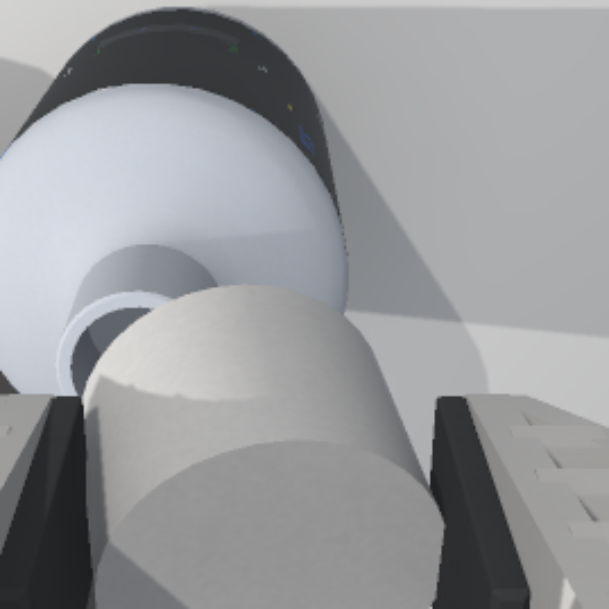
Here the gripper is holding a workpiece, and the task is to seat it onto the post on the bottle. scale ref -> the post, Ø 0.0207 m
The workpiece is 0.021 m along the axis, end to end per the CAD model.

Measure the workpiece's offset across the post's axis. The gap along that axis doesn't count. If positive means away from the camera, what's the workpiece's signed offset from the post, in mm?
-15.9 mm

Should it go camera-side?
No.

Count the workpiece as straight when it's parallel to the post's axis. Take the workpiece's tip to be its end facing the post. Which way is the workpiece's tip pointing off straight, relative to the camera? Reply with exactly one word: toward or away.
toward

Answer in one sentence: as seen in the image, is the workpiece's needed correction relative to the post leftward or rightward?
Its needed correction is leftward.

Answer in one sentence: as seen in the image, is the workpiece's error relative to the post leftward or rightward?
Its error is rightward.

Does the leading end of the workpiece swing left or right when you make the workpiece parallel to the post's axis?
right

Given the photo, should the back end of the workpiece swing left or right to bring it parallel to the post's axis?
left
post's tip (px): (139, 372)
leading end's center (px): (233, 416)
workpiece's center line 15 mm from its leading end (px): (261, 527)
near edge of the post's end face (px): (148, 296)
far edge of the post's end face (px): (131, 442)
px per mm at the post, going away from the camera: 7.4
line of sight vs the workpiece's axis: 38°
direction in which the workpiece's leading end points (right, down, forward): [-0.16, -0.64, 0.75]
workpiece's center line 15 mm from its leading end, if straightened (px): (230, 499)
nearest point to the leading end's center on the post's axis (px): (102, 551)
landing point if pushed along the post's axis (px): (239, 261)
